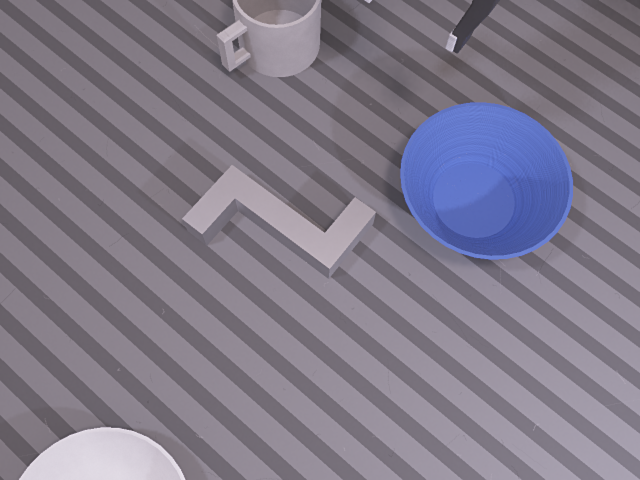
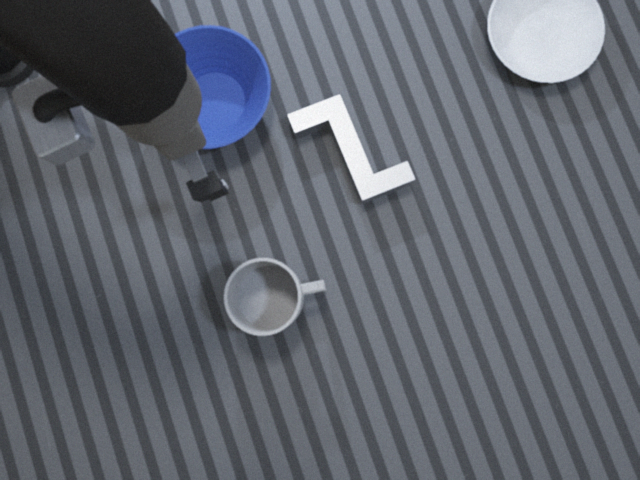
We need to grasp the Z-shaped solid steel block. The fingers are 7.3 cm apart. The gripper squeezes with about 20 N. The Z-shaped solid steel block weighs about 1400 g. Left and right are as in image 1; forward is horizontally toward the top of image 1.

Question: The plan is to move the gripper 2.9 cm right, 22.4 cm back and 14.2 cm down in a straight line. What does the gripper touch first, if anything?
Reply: Nothing
